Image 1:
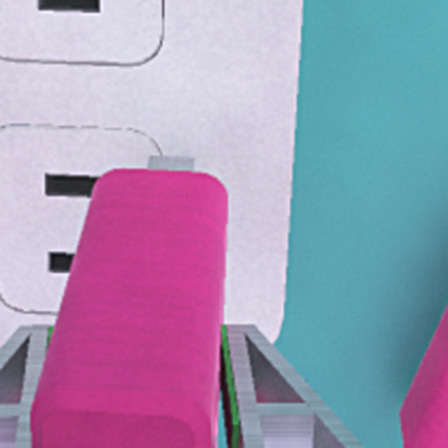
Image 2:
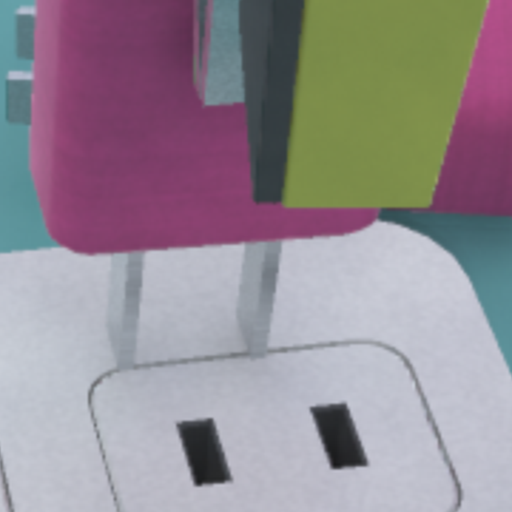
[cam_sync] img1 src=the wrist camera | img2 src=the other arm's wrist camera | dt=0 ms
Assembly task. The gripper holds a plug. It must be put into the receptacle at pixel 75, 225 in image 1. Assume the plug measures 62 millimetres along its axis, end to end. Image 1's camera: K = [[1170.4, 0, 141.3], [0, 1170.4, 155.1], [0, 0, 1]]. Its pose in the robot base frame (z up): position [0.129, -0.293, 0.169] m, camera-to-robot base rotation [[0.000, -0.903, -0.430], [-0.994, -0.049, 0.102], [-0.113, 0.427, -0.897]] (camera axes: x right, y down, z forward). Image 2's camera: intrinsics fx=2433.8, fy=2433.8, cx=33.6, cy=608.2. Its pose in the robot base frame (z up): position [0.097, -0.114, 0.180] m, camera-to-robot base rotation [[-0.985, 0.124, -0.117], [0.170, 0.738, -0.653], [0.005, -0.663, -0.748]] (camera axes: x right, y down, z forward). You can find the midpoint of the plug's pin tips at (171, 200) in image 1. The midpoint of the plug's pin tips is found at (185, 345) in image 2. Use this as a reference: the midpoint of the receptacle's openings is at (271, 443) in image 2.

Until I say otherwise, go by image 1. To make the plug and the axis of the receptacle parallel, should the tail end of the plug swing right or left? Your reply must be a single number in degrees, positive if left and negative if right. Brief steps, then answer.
Tip at (171, 200)
30 mm back along its center line: (151, 325)
If it were straight, that would be at (148, 318)
The difference has a component of 4.8 px right
At about 8.5 px/mm, that's 4.8 / 8.5 = 0.6 mm
Its tail end leans asin(0.6 / 30) = 1° that way, so its tip points left
Final answer: 1
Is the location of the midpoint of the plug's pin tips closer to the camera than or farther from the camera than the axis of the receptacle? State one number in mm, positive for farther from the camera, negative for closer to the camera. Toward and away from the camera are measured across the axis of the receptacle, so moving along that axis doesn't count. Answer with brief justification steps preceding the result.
Image 1: tip at (171, 200), receptacle at (75, 225)
Image 2: tip at (185, 345), receptacle at (271, 443)
Let g be the gap along the axis, d the offset away from image 1's camera, and s the offset to the right in image 1
s ≈ 12.3 mm
In image 1 it looks -7.7 mm out along the axis: 0.51 g + 0.86 d - 0.06 s = -7.7
In image 2 it looks 8.5 mm out along the axis: 0.72 g + 0.05 d + 0.7 s = 8.5
Solving: g = 0.4 mm, d = -8.3 mm
Final answer: -8.3
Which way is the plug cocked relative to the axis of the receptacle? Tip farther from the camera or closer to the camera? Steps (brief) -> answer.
If it were straight, the plug would be seen about 28° from end-on
It's seen about 30° from end-on
Its tail end leans 30 - 28 = 2° farther from the camera, so its tip points closer to the camera
Final answer: closer
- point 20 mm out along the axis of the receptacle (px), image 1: (49, 300)
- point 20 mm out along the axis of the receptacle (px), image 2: (290, 276)
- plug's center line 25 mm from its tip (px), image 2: (208, 129)
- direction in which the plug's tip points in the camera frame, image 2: [-0.04, 0.68, 0.74]
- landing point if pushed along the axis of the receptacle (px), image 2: (184, 348)
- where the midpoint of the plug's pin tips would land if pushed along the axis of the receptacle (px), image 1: (172, 198)
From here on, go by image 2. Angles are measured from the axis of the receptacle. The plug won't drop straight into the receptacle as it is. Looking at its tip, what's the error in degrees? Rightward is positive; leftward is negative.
-2°
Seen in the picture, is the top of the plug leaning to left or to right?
right
